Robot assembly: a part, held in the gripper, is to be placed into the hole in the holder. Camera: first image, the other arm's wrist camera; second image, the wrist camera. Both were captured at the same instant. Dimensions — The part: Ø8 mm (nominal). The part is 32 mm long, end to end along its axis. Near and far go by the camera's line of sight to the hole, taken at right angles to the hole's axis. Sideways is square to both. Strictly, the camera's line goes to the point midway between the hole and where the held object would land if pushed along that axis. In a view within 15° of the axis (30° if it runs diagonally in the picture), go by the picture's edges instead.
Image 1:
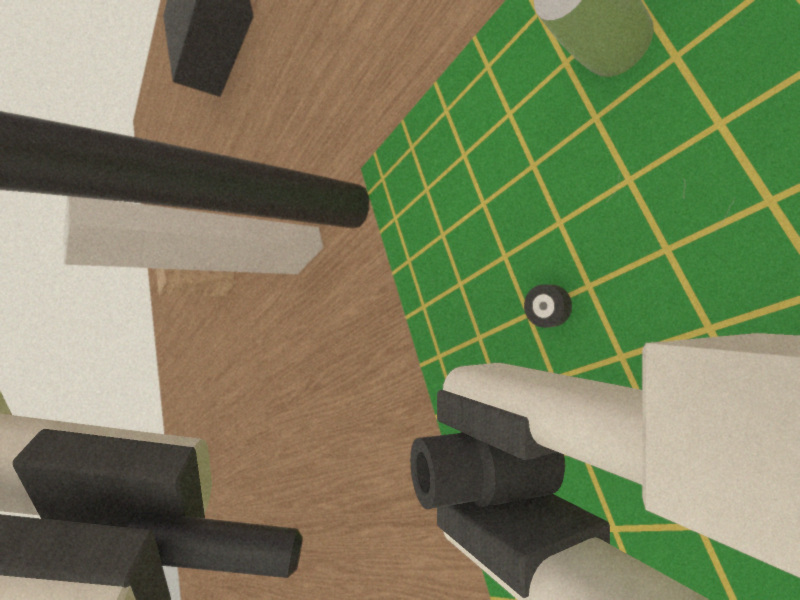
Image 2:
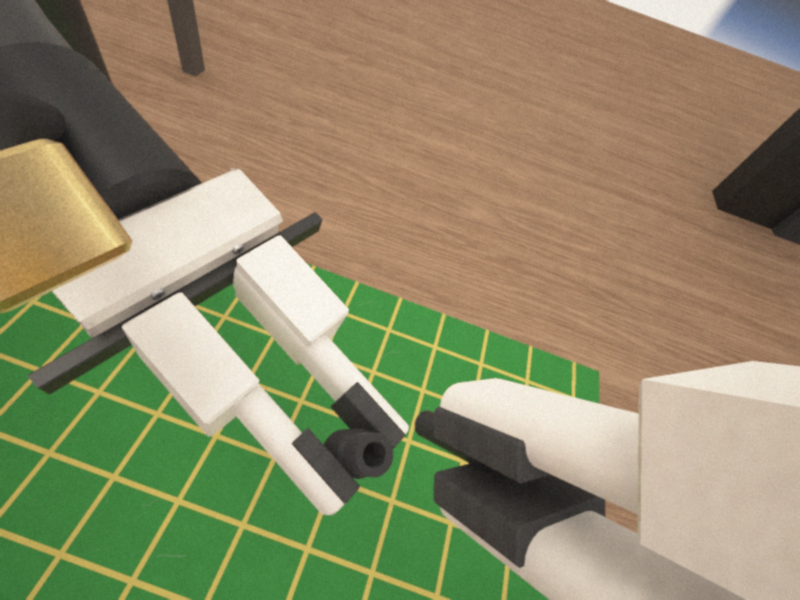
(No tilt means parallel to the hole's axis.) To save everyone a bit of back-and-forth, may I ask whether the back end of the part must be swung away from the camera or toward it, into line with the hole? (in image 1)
Toward

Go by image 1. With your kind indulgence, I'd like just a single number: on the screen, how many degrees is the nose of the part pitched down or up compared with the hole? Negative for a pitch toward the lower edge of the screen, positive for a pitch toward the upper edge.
-14.6°

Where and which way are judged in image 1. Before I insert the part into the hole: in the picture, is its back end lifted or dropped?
Lifted

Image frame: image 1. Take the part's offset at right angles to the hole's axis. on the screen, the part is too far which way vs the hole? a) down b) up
a
